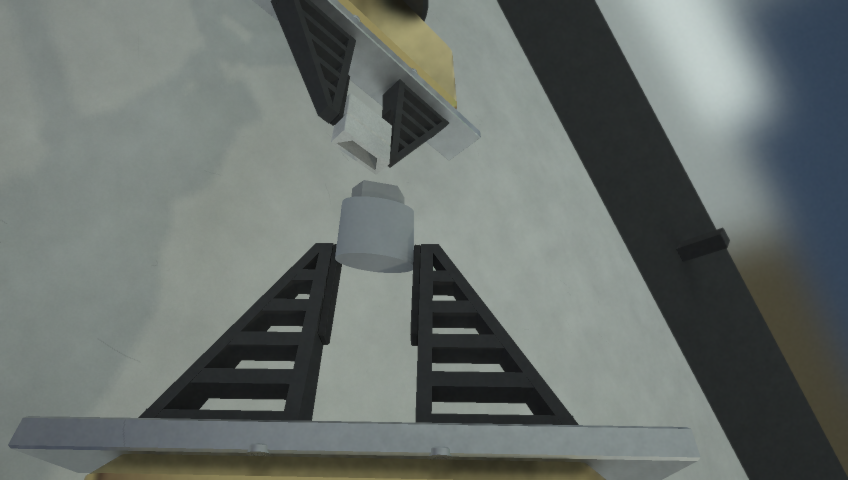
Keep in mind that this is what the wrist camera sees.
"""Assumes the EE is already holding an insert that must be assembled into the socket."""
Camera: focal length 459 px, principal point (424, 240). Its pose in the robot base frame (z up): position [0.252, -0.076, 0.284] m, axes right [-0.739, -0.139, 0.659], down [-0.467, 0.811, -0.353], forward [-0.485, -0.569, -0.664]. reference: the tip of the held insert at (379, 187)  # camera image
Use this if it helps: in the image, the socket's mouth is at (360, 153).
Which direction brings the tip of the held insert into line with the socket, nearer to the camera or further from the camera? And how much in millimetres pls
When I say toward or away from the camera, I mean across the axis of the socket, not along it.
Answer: Further, 11.5 mm
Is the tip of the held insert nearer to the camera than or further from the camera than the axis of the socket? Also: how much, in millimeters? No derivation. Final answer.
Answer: Nearer, 11.5 mm
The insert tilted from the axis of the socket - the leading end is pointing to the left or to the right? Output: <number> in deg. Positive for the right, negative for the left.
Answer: -1
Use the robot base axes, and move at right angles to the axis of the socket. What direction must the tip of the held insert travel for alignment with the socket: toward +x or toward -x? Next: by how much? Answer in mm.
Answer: 0.0 mm
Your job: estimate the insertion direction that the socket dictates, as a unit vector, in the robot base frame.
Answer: [0.06, -0.99, -0.15]
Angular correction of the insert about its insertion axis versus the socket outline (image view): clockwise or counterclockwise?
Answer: clockwise
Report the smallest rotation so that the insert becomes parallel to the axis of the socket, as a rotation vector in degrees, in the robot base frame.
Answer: [0, 0, -1]
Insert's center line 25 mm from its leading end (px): (376, 252)
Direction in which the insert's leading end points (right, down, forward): [-0.02, -0.78, 0.62]
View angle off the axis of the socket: 40 degrees
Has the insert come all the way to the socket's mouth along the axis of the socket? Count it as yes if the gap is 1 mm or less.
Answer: No
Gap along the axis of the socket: 28.0 mm
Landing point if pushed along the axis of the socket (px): (384, 130)
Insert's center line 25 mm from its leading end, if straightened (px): (374, 251)
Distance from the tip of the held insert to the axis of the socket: 13.6 mm
